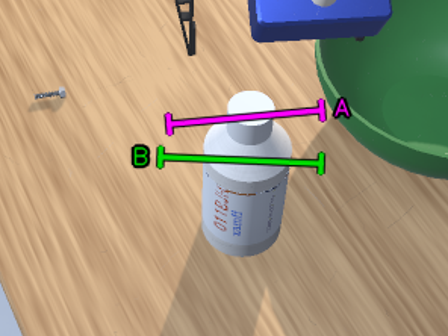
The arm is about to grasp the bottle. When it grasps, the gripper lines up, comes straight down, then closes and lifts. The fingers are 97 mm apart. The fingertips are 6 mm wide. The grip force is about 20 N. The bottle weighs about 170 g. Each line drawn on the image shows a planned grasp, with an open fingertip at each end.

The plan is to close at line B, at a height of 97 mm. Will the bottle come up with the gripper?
No
